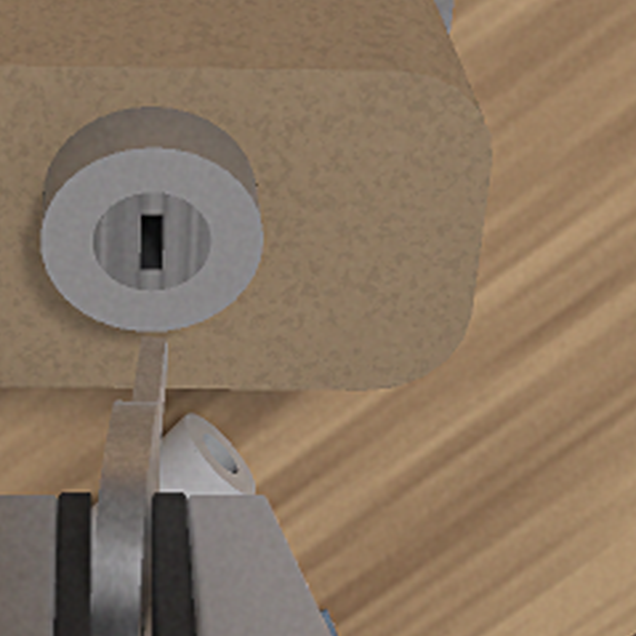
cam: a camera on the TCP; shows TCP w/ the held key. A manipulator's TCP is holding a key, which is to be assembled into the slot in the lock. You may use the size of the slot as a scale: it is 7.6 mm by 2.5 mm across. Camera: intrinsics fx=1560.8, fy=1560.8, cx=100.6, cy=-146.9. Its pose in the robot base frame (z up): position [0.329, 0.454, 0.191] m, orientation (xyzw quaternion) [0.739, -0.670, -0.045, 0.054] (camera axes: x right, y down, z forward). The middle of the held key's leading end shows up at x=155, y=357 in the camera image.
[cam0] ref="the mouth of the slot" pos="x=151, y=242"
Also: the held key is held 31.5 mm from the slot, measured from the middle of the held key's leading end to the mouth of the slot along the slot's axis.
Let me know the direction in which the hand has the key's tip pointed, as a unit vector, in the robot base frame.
[0.08, -0.10, -0.99]

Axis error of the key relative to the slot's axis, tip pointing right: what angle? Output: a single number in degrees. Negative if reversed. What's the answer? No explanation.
5.3

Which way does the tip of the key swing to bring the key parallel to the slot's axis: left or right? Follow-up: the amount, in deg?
5.3 degrees left

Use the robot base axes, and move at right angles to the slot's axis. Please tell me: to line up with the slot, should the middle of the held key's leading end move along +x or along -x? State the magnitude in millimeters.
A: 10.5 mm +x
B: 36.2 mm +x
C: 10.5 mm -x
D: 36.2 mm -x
C

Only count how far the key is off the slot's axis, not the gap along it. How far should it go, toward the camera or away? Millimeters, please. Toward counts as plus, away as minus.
-11.0 mm

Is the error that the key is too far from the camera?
No

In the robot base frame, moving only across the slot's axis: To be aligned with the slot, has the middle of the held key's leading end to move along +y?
No

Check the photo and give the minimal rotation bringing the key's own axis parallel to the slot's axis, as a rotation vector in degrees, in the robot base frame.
[7, -10, 2]

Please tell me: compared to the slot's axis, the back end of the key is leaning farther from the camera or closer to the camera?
Closer

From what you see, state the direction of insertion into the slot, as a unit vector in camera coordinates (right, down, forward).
[0.00, -0.39, 0.92]

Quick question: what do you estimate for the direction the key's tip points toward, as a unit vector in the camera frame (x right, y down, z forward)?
[0.10, -0.21, 0.97]

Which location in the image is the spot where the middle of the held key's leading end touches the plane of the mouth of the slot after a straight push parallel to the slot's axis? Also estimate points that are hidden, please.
x=145, y=159
